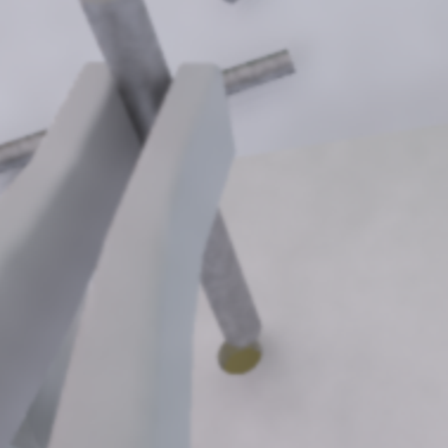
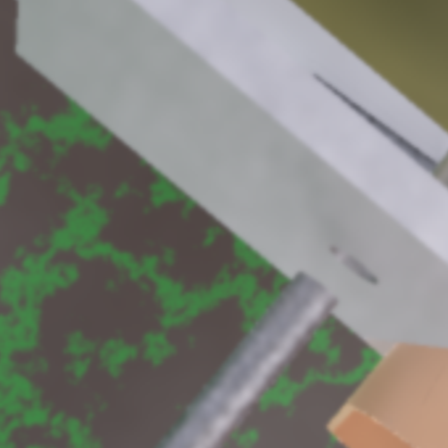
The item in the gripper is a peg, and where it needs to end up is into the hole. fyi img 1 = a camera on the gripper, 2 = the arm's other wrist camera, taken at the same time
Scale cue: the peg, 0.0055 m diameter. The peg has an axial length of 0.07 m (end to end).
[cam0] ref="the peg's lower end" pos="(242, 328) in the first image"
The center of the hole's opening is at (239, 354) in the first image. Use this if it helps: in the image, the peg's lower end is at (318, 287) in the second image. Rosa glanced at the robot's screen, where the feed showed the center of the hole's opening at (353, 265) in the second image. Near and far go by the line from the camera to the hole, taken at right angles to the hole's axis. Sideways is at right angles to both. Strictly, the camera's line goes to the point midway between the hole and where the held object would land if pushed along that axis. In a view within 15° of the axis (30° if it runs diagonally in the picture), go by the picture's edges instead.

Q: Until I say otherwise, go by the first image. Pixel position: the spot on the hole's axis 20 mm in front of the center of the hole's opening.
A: (211, 286)
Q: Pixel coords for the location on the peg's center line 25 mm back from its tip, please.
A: (205, 237)
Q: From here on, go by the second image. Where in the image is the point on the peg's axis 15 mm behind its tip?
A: (231, 393)
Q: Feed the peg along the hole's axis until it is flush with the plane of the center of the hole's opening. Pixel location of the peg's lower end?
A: (341, 259)
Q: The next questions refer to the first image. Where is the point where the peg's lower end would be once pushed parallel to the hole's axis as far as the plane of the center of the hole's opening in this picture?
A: (246, 341)
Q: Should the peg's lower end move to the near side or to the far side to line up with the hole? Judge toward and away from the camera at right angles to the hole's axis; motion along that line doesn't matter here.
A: near side
